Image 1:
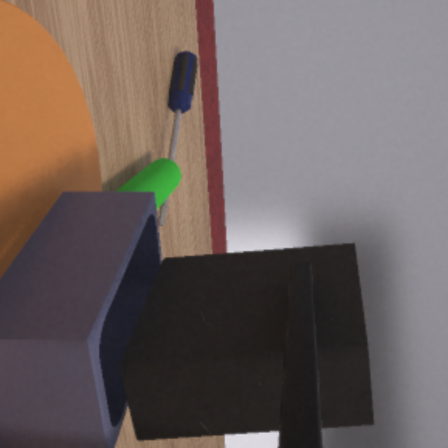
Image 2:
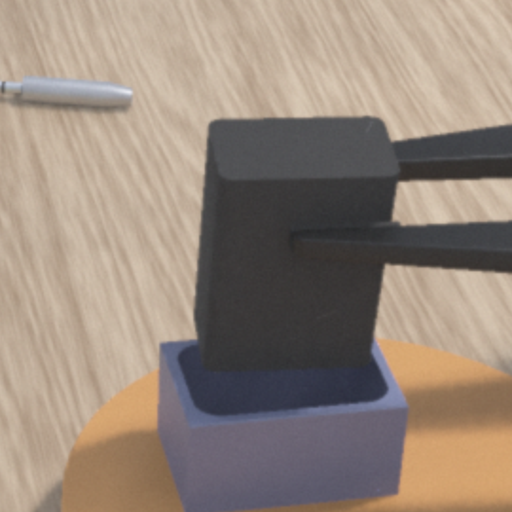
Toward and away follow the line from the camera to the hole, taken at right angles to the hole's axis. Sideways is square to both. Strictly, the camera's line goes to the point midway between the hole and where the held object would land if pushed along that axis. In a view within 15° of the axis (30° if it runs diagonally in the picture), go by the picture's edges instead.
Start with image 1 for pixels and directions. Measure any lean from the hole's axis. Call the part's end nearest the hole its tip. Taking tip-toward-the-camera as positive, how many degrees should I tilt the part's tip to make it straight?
4 degrees
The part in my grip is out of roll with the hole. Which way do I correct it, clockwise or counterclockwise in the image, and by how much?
Counterclockwise, by 4°.
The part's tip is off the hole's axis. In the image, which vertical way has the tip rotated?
Down
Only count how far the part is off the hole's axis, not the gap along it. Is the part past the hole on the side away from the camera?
Yes
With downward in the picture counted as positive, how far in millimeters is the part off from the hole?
+6.3 mm
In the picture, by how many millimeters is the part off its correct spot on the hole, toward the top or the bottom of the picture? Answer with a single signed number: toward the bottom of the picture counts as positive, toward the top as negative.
+6.3 mm
